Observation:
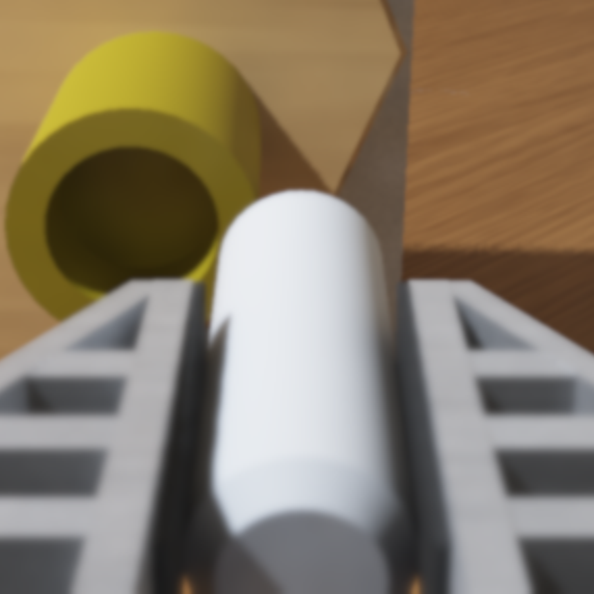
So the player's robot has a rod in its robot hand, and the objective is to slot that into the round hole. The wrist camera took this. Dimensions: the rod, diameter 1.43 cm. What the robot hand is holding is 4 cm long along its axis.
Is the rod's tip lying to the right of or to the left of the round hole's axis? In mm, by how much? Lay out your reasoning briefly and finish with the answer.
Leading end at (301, 254), round hole at (132, 228)
Gap along the axis ≈ 10.5 mm
Pushed straight in, it lands at (298, 207)
Its miss has a component of 163.5 px right
Scale that way ≈ 10.25 px/mm
Offset = 163.5 / 10.25 = 16.0 mm
Final answer: 16.0 mm right

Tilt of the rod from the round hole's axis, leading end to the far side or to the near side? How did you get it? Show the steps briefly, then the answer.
Leading end at (301, 254)
30 mm back along its center line: (301, 472)
If it were straight, that would be at (312, 455)
The difference has a component of 18.8 px to the far side
At about 13.44 px/mm, that's 18.8 / 13.44 = 1.4 mm
Its tail end leans asin(1.4 / 30) = 3° that way, so its leading end points to the near side
Final answer: near side

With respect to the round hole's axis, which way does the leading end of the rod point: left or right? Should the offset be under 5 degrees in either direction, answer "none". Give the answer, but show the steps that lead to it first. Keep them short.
Leading end at (301, 254)
30 mm back along its center line: (301, 472)
If it were straight, that would be at (312, 455)
The difference has a component of 9.3 px left
At about 15.03 px/mm, that's 9.3 / 15.03 = 0.6 mm
Its tail end leans asin(0.6 / 30) = 1° that way, so its leading end points right
Final answer: none

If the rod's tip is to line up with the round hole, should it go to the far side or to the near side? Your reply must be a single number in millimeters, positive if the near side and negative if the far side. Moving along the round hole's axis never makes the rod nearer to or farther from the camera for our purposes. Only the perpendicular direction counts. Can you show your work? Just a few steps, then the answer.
Leading end at (301, 254), round hole at (132, 228)
Gap along the axis ≈ 10.5 mm
Pushed straight in, it lands at (298, 207)
Its miss has a component of 35.9 px to the near side
Scale that way ≈ 9.54 px/mm
Offset = 35.9 / 9.54 = 3.8 mm
Final answer: -3.8

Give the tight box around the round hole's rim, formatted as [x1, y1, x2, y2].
[45, 146, 218, 307]

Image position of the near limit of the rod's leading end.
(307, 202)

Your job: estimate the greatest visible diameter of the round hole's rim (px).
175

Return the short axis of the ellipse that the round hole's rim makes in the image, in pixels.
161

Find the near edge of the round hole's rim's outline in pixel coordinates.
(138, 146)

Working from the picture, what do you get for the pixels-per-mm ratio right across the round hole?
10.3

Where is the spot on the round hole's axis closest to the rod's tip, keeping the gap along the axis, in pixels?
(119, 277)
